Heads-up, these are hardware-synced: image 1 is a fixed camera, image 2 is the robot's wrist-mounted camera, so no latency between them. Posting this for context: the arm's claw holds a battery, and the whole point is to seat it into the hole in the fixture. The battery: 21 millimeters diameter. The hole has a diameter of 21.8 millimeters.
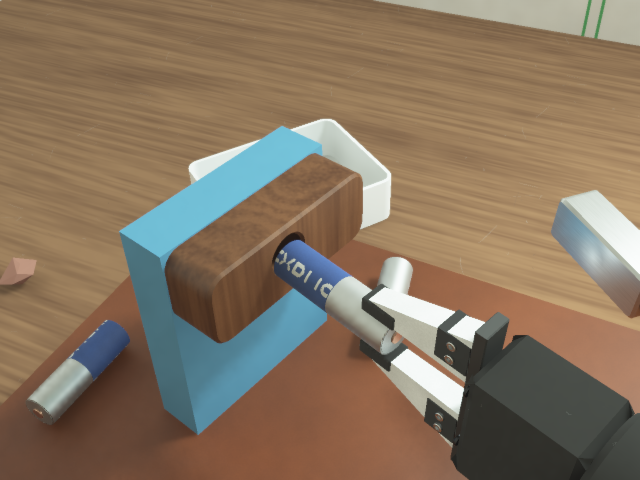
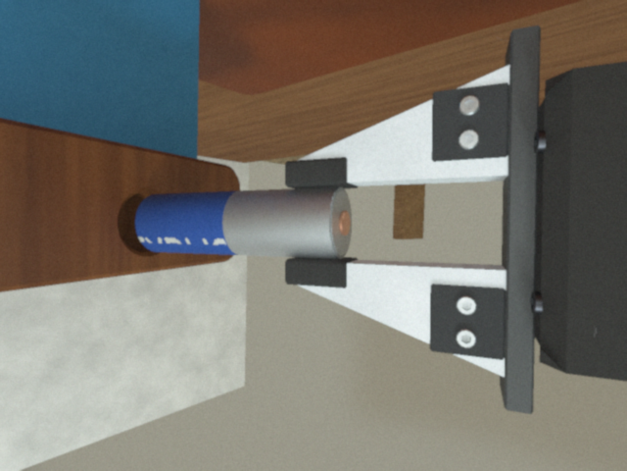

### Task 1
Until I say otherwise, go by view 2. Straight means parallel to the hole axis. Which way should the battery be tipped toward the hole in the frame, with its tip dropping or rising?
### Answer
rising

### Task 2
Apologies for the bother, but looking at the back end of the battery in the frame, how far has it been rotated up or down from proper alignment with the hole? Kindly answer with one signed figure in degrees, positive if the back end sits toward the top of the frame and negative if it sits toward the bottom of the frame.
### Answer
+2°

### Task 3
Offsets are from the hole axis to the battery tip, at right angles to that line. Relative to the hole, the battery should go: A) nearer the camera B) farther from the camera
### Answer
A

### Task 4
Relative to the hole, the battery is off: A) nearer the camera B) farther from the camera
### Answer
B

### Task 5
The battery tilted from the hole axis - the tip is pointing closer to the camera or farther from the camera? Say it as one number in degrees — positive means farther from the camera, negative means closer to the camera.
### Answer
-5

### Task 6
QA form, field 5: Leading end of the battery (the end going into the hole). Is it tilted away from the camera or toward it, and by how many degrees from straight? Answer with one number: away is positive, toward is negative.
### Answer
-5°
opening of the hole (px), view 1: (288, 254)
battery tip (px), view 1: (289, 258)
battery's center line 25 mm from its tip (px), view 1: (324, 284)
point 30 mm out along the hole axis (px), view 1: (335, 280)
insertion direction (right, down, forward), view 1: [-0.76, -0.42, 0.50]
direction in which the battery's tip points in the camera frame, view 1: [-0.70, -0.48, 0.53]
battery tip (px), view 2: (158, 223)
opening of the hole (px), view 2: (149, 222)
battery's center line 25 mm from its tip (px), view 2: (215, 223)
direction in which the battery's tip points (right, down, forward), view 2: [-0.93, -0.01, 0.38]
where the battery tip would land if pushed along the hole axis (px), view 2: (153, 222)
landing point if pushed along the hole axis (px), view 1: (285, 256)
